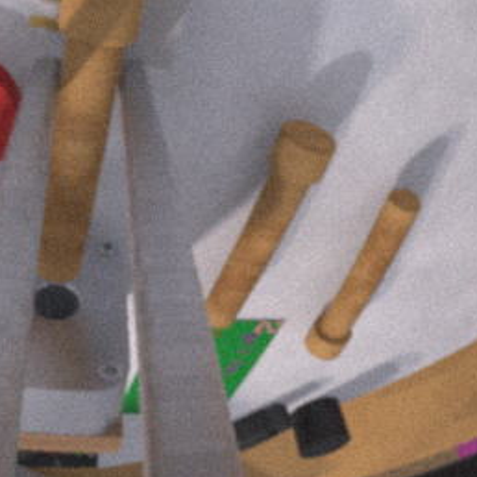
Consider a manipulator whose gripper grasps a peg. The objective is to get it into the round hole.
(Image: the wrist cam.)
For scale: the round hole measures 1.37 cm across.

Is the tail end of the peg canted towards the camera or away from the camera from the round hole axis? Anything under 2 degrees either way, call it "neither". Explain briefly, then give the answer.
If it were straight, the peg would be seen about 42° from end-on
It's seen about 47° from end-on
Its tail end leans 47 - 42 = 5° away from the camera, so its tip points towards the camera
Answer: Away
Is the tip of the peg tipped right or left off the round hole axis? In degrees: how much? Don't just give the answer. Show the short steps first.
Tip at (56, 270)
50 mm back along its center line: (82, 120)
If it were straight, that would be at (59, 126)
The difference has a component of 22.7 px right
At about 4.21 px/mm, that's 22.7 / 4.21 = 5.4 mm
Its tail end leans asin(5.4 / 50) = 6° that way, so its tip points left
Answer: 6 degrees left
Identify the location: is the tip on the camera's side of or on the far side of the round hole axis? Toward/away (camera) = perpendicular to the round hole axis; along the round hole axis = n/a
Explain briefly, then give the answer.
Tip at (56, 270), round hole at (55, 300)
Gap along the axis ≈ 7.4 mm
Pushed straight in, it lands at (56, 287)
Its miss has a component of 13.6 px away from the camera
Scale that way ≈ 2.53 px/mm
Offset = 13.6 / 2.53 = 5.4 mm
Answer: Far side
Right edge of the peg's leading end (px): (73, 272)
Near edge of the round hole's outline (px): (55, 318)
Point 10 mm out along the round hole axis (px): (55, 278)
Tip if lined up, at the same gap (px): (55, 284)
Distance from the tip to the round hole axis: 5.4 mm
